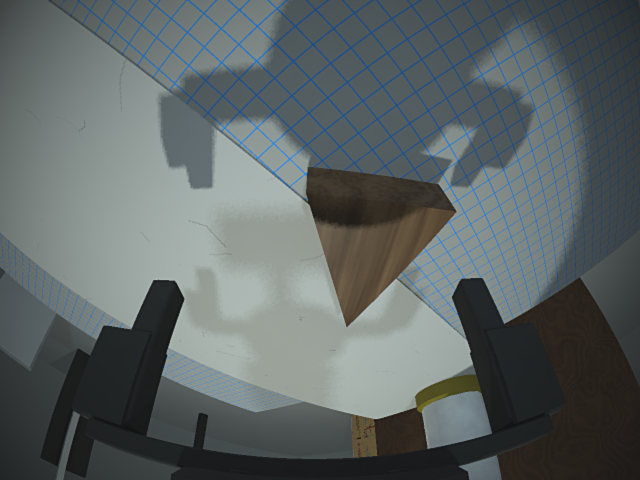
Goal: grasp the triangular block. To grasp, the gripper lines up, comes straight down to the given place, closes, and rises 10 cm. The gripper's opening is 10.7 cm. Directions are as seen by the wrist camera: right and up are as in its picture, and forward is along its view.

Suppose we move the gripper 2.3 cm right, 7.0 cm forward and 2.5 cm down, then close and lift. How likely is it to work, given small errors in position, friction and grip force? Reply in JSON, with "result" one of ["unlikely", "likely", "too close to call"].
{"result": "too close to call"}
